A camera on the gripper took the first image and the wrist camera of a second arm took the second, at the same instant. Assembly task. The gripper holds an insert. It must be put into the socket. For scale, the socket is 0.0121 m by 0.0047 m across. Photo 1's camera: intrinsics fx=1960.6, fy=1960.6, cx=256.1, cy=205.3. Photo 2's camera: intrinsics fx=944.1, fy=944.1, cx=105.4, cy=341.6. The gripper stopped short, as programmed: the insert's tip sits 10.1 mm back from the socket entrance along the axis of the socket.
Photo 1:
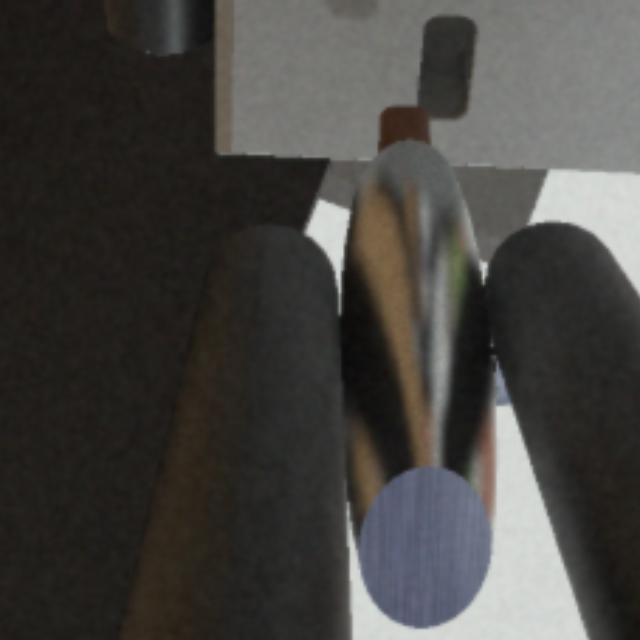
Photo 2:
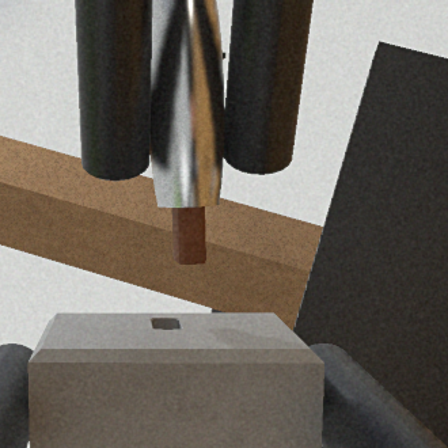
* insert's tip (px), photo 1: (402, 153)
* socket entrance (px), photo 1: (445, 69)
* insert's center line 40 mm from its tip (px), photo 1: (423, 522)
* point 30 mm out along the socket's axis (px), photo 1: (451, 308)
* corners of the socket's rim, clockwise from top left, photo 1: (425, 15), (477, 18), (465, 120), (415, 118)
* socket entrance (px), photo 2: (166, 323)
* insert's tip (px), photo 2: (189, 261)
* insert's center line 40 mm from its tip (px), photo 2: (182, 8)
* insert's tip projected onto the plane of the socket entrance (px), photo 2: (188, 321)
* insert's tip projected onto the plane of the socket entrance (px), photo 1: (402, 79)
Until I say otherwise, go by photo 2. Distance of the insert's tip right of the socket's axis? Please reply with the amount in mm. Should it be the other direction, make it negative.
3.7
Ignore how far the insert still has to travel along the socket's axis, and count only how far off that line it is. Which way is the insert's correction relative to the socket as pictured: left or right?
Left
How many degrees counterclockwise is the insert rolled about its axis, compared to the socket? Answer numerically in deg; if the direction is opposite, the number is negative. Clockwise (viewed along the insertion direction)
3
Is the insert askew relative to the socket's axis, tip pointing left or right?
right
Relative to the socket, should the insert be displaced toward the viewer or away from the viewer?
Toward the viewer
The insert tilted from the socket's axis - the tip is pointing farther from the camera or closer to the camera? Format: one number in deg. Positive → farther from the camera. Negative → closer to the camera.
-1
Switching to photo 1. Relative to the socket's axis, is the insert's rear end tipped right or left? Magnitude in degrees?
right, 2 degrees
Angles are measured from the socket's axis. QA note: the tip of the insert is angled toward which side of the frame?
Left
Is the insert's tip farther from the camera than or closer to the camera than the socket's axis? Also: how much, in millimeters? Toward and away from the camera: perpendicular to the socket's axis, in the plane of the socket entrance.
farther, 1.1 mm
